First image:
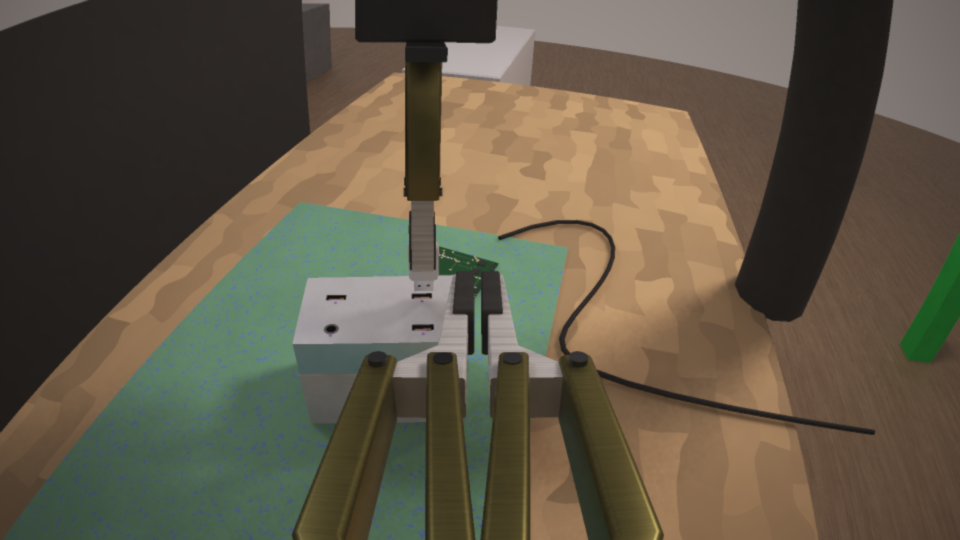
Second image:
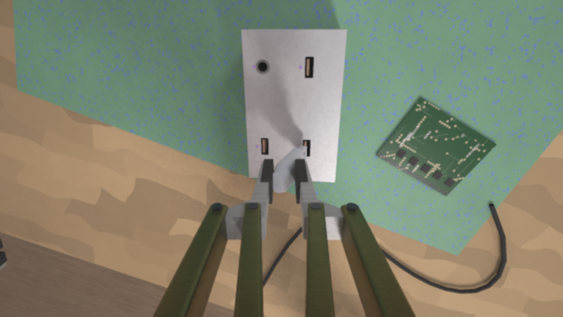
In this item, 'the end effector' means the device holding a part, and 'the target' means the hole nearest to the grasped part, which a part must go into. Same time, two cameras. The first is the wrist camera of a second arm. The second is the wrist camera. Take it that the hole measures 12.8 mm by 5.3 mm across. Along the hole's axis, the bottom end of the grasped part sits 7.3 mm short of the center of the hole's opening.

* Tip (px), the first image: (423, 288)
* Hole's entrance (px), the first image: (421, 296)
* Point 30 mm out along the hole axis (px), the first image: (421, 256)
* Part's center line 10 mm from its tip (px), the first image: (423, 278)
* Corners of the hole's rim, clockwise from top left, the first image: (411, 293), (431, 293), (432, 298), (411, 298)
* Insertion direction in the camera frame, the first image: [-0.05, 0.81, 0.58]
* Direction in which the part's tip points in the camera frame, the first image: [-0.07, 0.62, 0.78]
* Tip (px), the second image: (303, 154)
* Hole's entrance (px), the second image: (306, 148)
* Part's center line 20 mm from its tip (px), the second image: (293, 165)
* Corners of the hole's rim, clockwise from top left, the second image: (303, 139), (310, 139), (310, 156), (302, 156)
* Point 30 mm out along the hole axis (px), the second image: (304, 166)
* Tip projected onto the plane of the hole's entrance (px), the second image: (304, 149)
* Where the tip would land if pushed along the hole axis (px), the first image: (423, 297)

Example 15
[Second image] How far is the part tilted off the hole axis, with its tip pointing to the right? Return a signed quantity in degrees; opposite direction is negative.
+16

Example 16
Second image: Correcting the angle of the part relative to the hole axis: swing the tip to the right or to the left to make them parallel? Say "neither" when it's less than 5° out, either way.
Left

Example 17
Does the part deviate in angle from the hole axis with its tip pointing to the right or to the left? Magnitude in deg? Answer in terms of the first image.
0°
